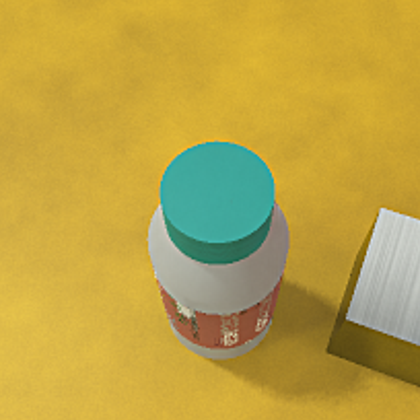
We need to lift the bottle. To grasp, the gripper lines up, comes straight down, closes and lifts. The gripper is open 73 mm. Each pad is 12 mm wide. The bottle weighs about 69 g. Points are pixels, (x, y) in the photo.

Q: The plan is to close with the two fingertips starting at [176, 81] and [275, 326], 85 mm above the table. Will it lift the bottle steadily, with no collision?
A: Yes.
